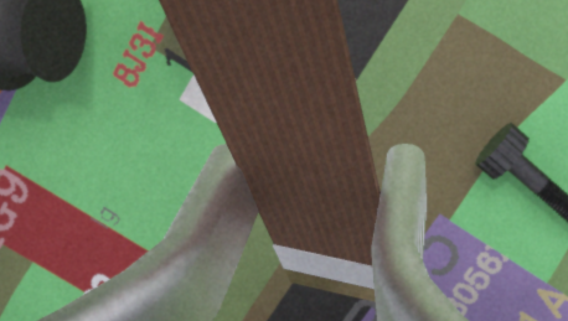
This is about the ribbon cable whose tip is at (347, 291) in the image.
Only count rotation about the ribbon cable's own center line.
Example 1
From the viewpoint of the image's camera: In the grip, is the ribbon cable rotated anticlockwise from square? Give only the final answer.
No
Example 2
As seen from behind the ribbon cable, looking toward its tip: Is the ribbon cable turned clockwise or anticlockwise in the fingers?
Clockwise
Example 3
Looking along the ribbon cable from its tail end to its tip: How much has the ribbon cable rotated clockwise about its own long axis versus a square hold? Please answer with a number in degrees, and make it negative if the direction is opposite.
+15
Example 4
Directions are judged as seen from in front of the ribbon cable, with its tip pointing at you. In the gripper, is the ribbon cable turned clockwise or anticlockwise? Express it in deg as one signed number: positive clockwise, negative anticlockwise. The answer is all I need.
-15
